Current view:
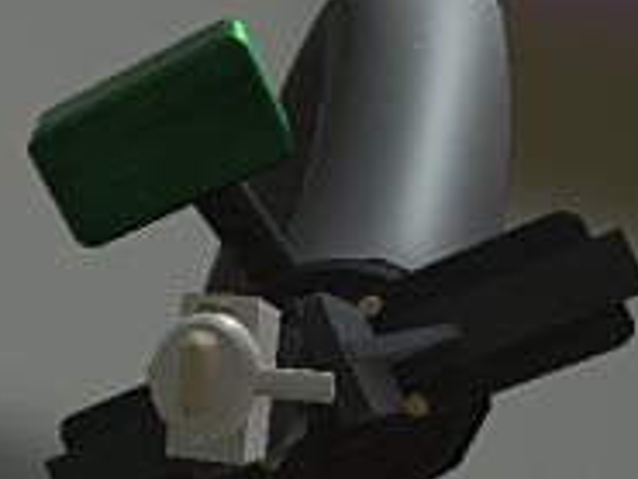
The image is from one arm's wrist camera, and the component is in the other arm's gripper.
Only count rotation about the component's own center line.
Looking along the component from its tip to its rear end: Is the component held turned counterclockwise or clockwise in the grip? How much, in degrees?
29° clockwise
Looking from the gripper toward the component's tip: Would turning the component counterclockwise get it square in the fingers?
no
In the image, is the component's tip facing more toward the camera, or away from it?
toward
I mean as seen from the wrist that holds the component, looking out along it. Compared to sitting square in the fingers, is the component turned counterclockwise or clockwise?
counterclockwise
